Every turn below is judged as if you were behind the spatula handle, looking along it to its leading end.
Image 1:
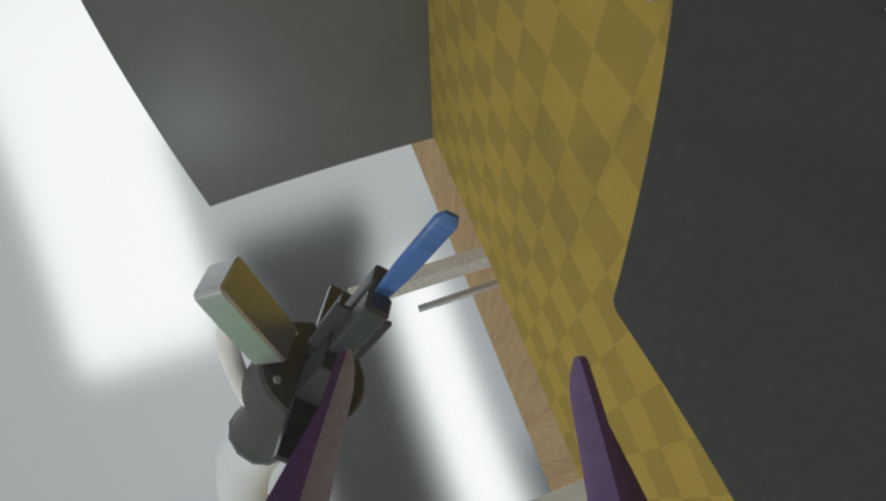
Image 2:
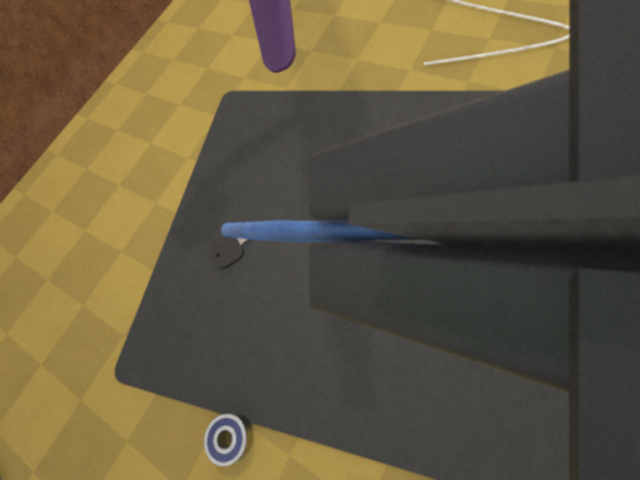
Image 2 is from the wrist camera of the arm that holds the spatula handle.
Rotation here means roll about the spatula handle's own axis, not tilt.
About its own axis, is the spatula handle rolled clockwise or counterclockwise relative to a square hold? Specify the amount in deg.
clockwise, 8°

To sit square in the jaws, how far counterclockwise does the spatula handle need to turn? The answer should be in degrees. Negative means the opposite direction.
+8

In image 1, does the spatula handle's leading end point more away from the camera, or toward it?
toward
